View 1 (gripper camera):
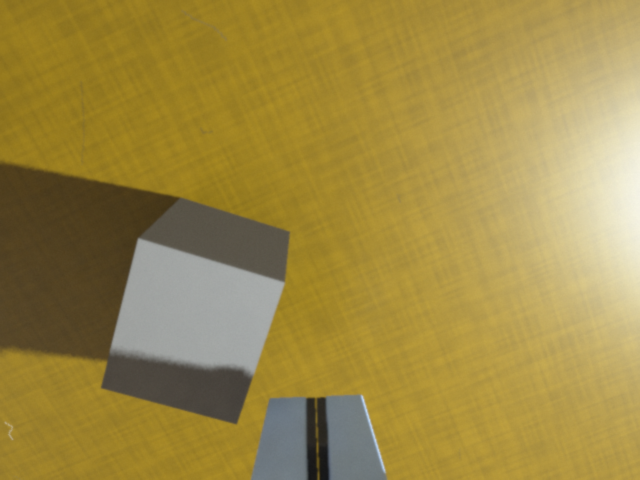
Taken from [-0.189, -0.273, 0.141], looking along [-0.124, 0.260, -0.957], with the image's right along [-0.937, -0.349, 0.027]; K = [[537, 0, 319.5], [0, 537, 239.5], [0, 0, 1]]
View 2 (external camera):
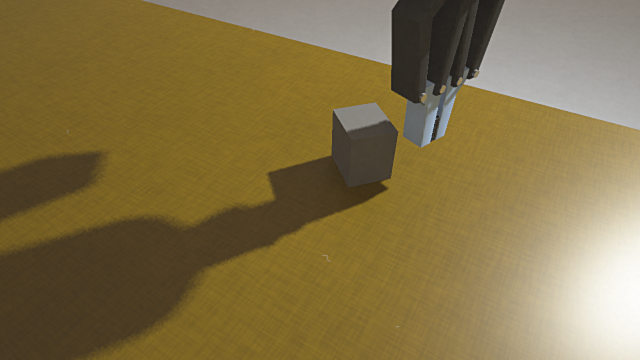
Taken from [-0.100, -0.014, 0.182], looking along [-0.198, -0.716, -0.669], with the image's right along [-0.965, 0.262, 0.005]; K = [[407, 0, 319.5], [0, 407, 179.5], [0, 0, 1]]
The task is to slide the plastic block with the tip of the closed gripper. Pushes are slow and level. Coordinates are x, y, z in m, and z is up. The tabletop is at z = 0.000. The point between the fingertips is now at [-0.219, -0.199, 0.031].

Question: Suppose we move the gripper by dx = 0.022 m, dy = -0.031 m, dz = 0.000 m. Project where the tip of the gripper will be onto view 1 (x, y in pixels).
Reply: [271, 282]

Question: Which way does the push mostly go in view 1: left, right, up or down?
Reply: up

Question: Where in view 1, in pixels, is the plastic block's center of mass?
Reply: [206, 300]

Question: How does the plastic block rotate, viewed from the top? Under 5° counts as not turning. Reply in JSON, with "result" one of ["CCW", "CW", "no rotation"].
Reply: {"result": "CCW"}

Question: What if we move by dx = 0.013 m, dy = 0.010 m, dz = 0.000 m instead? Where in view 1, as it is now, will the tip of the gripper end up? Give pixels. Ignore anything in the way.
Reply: [252, 443]

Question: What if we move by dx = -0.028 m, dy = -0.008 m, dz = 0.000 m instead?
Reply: [438, 430]

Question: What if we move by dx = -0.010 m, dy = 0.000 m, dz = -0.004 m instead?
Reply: [352, 425]

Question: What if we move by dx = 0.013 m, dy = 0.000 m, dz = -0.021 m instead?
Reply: [271, 364]

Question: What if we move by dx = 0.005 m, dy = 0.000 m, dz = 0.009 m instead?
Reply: [296, 443]
